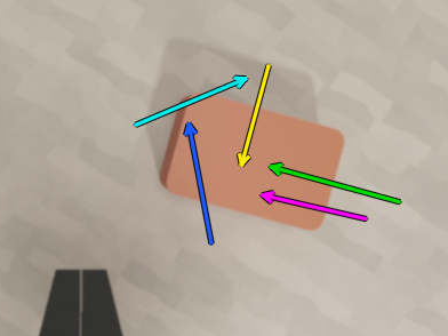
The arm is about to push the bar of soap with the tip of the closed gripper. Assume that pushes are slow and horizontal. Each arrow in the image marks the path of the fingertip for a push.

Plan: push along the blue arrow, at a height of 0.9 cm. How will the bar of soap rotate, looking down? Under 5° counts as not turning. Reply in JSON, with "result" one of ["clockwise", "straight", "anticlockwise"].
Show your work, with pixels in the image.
The push goes from (211, 242) to (188, 124).
In the image, it goes mostly up.
The center of mass is at (247, 160).
The push's line passes left of the center of mass.
Pushing up, left of the center of mass, turns it clockwise.
Answer: {"result": "clockwise"}
